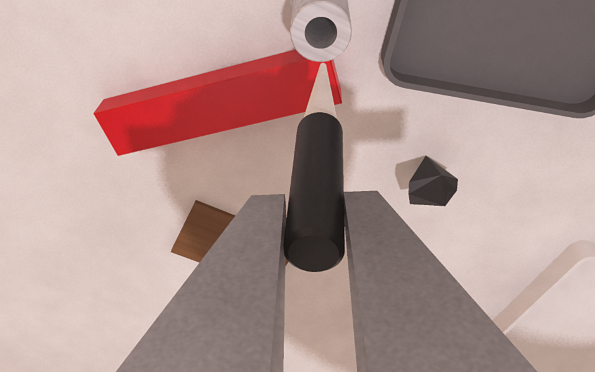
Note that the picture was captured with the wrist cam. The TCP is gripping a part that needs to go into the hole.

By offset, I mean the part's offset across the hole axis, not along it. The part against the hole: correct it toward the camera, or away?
toward the camera
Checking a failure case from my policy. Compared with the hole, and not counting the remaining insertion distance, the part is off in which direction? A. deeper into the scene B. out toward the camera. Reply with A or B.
A
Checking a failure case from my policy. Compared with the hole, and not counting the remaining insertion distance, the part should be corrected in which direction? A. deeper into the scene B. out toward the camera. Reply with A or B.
B
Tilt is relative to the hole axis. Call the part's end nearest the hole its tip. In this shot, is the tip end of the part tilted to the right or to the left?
It's tilted to the right.
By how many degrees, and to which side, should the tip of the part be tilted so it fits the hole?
2° to the left
